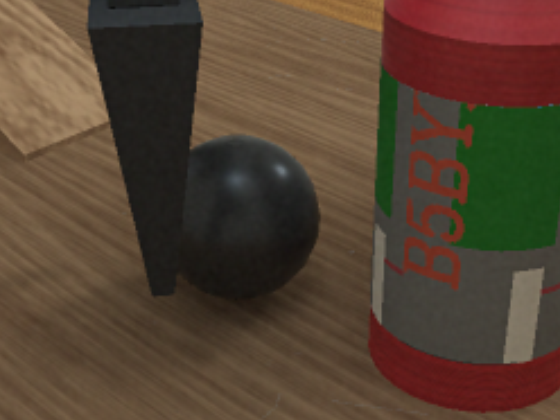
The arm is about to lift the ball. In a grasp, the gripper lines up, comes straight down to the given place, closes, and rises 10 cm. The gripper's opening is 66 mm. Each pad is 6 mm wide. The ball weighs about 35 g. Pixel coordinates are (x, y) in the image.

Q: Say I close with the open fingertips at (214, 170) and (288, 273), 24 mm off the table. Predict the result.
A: It's held firmly, and lifts cleanly.
